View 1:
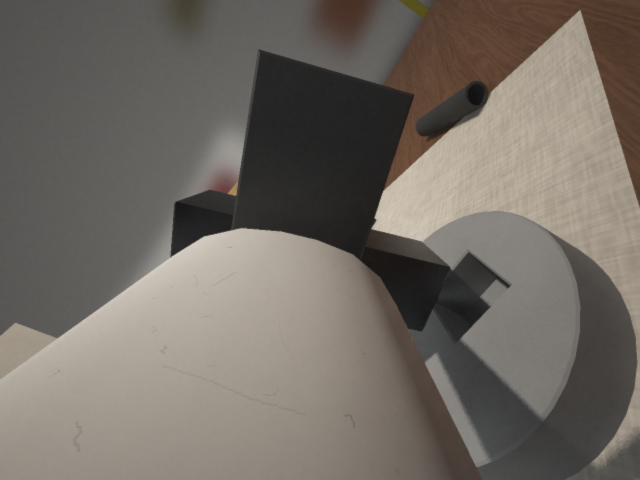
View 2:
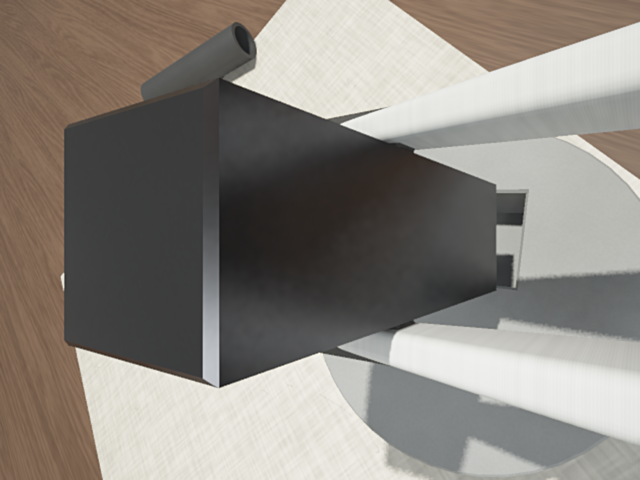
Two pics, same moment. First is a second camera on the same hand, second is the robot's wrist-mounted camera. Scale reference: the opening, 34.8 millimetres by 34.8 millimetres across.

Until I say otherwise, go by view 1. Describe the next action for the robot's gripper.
Swing the grasped square piece's back end 14 deg toward the top of the picture and 4 deg toward the viewer, pivoting on its tip. Roll it 3 deg clockwise, as seen from its back end. Move the grasped square piece 5 mm toward the top of the picture and 4 mm toward the viewer. Then push it straight in.

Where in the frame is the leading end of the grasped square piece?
(423, 283)

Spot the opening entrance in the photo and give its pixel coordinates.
(461, 292)

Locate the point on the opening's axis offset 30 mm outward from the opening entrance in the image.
(412, 266)

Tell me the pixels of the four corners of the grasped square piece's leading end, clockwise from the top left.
(423, 244), (450, 268), (424, 328), (403, 294)

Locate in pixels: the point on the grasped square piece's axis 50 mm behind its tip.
(328, 261)

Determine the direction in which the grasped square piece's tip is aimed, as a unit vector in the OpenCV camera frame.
[0.97, 0.23, 0.08]

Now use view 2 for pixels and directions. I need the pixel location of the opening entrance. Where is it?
(470, 236)

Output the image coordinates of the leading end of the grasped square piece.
(445, 237)

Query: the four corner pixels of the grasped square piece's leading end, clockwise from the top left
(403, 194), (493, 188), (493, 286), (403, 281)

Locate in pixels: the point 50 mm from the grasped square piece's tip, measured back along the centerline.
(375, 236)

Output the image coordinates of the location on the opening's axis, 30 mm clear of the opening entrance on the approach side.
(444, 211)

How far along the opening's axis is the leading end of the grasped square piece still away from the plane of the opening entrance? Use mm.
18 mm

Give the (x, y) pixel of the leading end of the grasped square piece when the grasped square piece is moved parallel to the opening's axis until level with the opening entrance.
(461, 250)

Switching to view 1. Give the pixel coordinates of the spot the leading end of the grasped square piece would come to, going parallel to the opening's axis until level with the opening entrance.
(452, 298)

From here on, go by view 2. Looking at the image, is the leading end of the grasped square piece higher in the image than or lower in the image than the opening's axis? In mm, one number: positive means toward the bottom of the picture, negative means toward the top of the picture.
5

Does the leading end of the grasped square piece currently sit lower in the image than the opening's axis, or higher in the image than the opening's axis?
Lower
